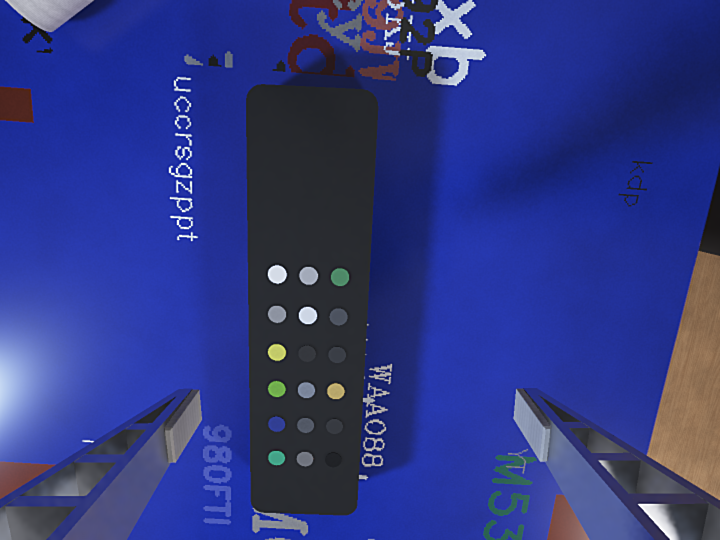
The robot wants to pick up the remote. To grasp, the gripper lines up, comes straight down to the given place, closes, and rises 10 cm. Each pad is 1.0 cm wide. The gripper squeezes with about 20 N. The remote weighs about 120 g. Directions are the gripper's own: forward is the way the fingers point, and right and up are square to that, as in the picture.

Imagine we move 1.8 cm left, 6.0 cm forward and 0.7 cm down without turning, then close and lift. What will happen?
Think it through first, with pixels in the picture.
Open fingertips: (208, 343) and (420, 343)
Their height above the table: 0.9 cm
Way in: clear.
The fingers overlap it by 1.0 cm from their tips.
Width at the pads: 4.6 cm
Once gripped, the pads press on it head-on.
Weight: about 120 g
Center of mass: (310, 317), 1.2 cm horizontally from the middle of where it's gripped
The pads can hold that.
Answer: It's held firmly, and lifts cleanly.

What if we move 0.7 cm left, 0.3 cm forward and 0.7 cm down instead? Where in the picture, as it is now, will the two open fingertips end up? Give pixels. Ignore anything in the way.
(184, 418) and (486, 417)

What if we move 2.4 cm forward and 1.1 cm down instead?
(227, 397) and (487, 396)
